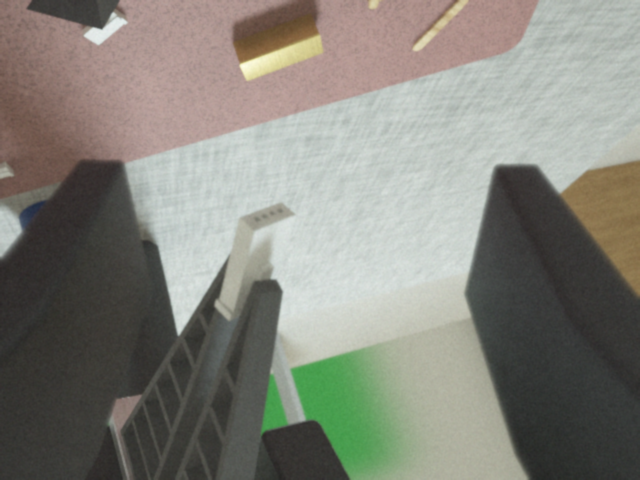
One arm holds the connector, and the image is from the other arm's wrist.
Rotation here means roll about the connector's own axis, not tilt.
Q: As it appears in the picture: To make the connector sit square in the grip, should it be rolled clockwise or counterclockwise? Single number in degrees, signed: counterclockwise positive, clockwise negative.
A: -19
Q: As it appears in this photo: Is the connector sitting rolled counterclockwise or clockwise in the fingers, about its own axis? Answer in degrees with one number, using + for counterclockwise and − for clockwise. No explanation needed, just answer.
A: 19
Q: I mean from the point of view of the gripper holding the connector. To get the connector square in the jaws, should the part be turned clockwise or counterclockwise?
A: Counterclockwise
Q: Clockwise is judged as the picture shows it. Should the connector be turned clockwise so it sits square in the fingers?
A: Yes
